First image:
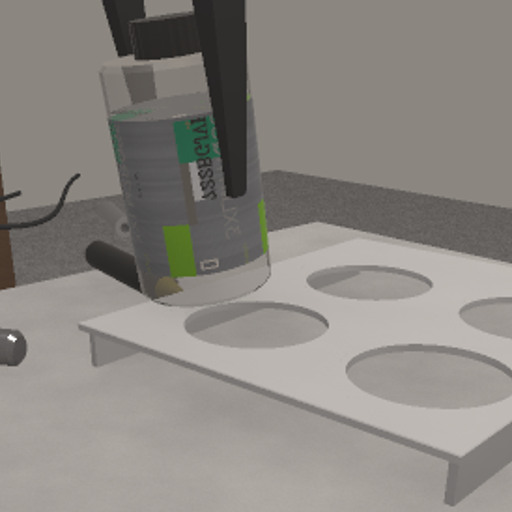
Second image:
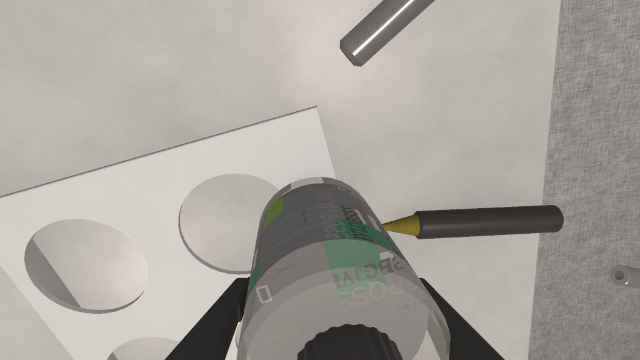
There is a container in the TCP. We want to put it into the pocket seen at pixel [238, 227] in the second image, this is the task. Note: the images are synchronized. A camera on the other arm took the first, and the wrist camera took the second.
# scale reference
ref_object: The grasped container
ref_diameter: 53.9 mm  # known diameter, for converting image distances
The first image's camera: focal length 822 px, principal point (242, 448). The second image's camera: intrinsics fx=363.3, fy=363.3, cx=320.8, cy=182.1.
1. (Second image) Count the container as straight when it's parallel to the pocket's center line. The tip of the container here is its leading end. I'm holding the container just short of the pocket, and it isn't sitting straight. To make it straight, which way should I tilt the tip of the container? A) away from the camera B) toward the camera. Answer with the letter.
B
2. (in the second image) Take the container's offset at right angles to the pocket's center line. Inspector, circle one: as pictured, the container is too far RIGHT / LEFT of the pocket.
Right
